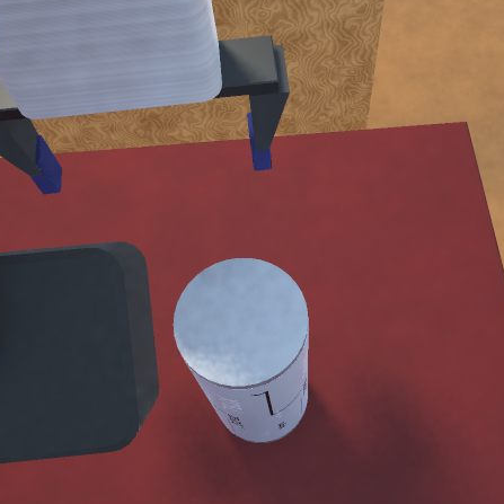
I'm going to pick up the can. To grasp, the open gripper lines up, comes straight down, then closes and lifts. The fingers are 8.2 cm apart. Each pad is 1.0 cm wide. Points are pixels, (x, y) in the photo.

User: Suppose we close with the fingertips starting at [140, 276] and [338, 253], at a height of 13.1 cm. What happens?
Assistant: It slips out as the fingers close.
